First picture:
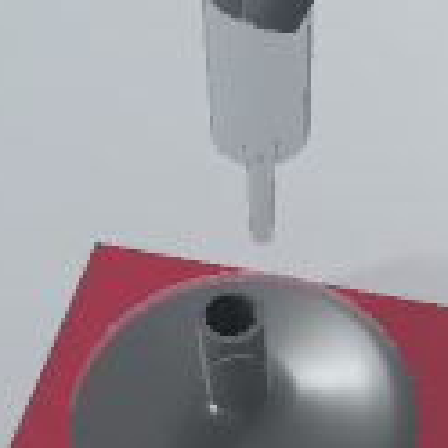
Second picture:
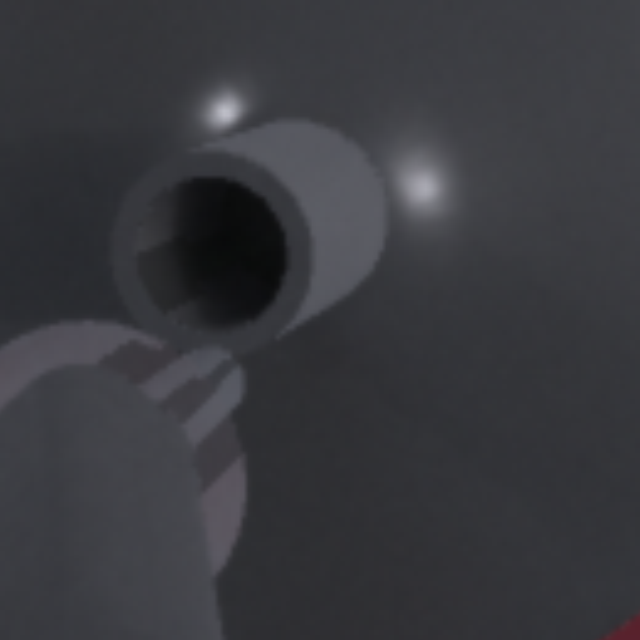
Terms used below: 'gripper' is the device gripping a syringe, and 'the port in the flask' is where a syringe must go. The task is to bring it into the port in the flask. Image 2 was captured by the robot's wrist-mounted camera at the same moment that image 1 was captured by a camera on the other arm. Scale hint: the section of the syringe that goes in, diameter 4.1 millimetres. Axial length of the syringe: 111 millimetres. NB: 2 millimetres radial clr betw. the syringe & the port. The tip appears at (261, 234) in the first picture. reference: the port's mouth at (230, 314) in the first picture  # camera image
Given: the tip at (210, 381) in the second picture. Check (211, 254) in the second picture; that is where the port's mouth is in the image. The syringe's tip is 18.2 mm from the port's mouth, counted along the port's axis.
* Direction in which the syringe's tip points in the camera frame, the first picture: [0.01, 0.58, 0.81]
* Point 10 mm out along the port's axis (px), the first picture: (226, 276)
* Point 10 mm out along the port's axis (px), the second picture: (164, 276)
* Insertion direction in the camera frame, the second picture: [0.29, 0.01, 0.96]
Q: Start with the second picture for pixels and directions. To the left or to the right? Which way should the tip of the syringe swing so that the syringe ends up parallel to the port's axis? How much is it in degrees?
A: Right, 1 deg
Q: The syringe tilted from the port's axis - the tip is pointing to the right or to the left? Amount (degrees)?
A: Left, 1 deg
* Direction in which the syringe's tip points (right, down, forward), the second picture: [0.27, -0.03, 0.96]
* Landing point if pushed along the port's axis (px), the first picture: (267, 307)
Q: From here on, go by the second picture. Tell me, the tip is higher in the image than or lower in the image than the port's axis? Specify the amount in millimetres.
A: Lower, 3.9 mm
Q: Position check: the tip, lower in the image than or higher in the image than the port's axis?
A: Lower
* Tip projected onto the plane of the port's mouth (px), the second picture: (292, 331)
